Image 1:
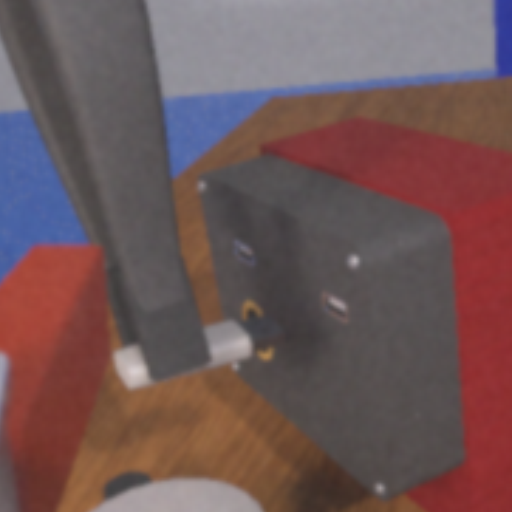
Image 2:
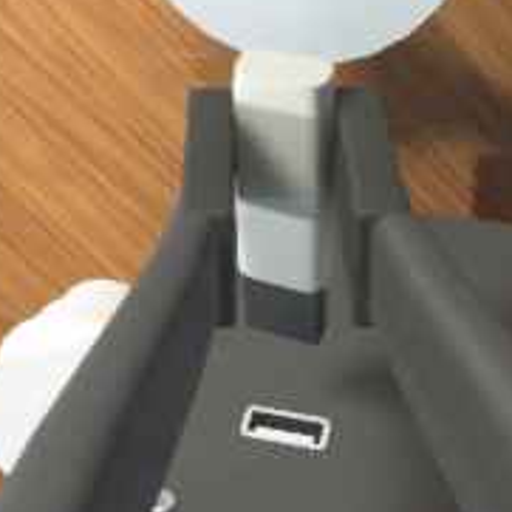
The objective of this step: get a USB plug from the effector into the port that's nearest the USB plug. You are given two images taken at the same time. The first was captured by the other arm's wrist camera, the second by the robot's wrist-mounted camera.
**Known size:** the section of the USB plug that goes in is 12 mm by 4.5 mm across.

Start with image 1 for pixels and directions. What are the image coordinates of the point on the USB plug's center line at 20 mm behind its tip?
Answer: (216, 344)

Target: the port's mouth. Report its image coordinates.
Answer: (335, 307)

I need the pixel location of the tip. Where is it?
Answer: (277, 328)

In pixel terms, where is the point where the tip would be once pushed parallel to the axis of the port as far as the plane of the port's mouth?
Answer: (335, 307)

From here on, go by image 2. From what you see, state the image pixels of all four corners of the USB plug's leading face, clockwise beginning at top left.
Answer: (255, 307), (326, 327), (317, 347), (245, 327)

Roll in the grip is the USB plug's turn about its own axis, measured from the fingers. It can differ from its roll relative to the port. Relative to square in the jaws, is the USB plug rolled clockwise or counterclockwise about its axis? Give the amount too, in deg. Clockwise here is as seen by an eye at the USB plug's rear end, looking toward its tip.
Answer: 22° clockwise

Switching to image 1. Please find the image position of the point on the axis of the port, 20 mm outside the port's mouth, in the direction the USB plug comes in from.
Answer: (279, 328)

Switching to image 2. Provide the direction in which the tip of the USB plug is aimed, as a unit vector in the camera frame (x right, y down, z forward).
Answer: [0.04, 0.89, 0.46]

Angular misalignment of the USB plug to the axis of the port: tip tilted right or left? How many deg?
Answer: 0°

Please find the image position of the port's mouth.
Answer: (285, 427)

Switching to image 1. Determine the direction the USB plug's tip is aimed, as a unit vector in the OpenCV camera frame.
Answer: [0.89, -0.23, 0.40]

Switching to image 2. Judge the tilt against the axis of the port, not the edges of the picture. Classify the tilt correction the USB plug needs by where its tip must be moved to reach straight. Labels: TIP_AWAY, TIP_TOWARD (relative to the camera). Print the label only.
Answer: TIP_TOWARD

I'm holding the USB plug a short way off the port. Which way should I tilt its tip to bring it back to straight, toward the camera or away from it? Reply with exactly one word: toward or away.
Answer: toward

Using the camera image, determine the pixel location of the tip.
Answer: (285, 327)

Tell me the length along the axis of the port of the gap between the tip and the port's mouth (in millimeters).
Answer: 20.5

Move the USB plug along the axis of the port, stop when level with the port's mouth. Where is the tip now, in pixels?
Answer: (285, 427)

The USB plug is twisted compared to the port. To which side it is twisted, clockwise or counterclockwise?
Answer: Clockwise

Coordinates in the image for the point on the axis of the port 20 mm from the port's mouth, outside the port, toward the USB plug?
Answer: (285, 330)

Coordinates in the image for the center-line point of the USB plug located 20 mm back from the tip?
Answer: (285, 228)

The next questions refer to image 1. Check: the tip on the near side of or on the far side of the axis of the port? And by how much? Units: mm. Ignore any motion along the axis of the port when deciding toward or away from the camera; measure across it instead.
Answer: 0.0 mm
